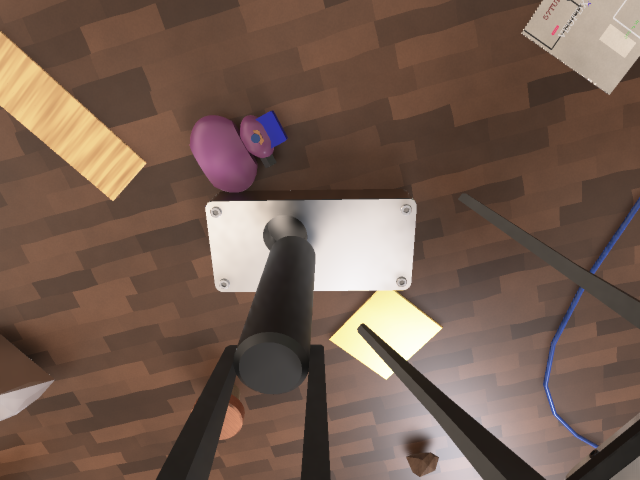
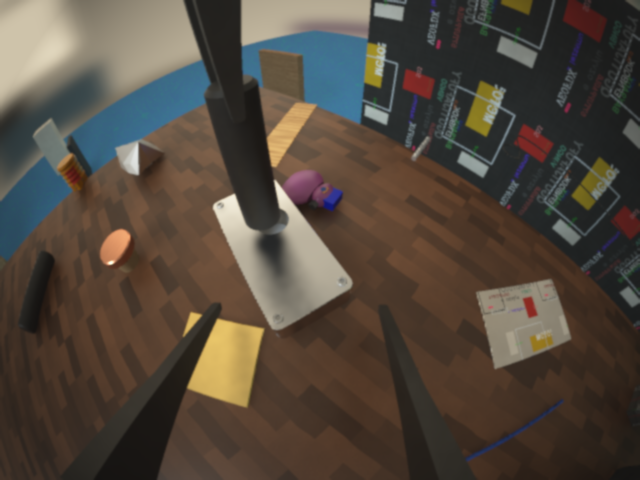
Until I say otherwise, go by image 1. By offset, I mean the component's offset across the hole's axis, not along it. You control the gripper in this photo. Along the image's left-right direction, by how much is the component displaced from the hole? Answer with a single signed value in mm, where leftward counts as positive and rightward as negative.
-6 mm

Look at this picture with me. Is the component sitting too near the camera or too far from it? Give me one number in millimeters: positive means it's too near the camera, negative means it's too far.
-5 mm
